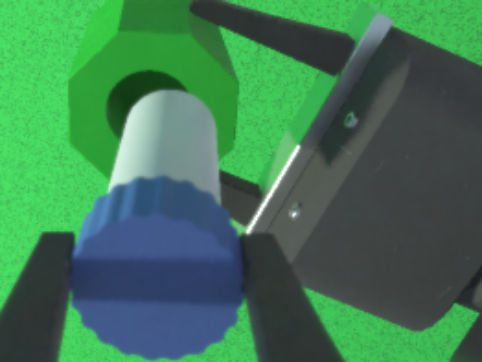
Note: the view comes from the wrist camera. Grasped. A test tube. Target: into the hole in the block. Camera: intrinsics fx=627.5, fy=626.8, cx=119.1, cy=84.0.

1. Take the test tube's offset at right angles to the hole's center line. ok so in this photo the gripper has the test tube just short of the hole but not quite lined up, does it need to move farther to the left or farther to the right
farther to the left

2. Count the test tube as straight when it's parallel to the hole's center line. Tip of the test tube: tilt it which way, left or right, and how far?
4° to the left

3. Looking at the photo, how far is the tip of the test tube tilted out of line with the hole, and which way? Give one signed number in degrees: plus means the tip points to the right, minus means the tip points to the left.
4°

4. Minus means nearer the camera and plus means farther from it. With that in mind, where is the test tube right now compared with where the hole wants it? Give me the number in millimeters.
-1.5 mm

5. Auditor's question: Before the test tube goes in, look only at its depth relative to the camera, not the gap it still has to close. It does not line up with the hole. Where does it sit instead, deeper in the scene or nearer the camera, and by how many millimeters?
Nearer the camera, 1.5 mm

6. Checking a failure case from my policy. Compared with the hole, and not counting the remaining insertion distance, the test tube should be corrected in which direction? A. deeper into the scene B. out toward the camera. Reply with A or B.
A
